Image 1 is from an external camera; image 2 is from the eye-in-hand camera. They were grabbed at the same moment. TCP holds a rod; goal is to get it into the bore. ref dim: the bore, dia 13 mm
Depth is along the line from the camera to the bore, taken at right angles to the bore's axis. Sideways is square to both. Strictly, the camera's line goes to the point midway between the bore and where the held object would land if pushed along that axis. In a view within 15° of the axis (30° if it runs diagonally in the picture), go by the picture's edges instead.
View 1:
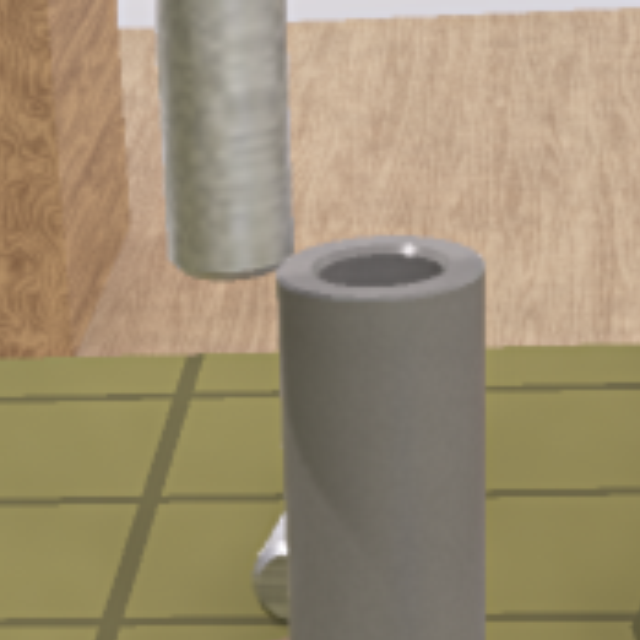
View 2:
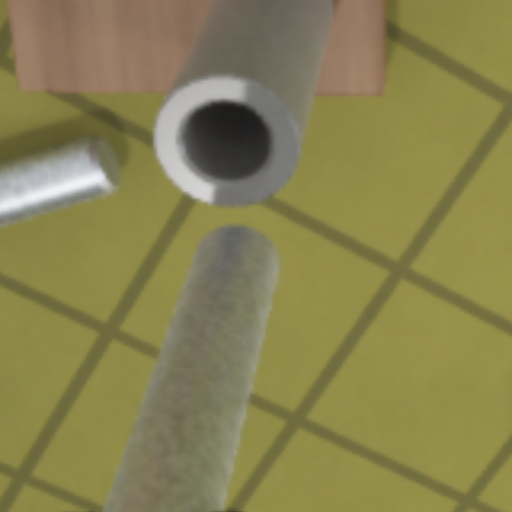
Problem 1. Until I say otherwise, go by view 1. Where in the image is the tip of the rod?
[231, 265]
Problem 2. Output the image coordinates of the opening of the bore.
[380, 265]
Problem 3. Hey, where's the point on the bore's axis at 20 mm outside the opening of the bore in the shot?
[376, 66]
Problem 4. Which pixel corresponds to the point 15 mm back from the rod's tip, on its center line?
[224, 113]
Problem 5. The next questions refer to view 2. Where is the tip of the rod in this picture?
[238, 257]
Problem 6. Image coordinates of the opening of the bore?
[226, 143]
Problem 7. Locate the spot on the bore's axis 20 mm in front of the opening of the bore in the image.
[204, 204]
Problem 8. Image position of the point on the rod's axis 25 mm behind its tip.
[211, 347]
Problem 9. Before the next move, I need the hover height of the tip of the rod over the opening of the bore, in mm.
3.5
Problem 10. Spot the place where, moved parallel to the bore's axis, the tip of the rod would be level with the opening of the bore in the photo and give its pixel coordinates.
[241, 246]
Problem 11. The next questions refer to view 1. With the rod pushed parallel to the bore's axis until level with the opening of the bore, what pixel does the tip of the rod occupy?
[233, 299]
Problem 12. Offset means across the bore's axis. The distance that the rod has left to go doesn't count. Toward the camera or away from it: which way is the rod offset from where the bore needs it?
Toward
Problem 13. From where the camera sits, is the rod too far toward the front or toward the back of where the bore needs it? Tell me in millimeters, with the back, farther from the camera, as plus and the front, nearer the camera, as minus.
-8.8 mm
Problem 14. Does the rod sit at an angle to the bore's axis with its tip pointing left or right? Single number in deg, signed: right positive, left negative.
0
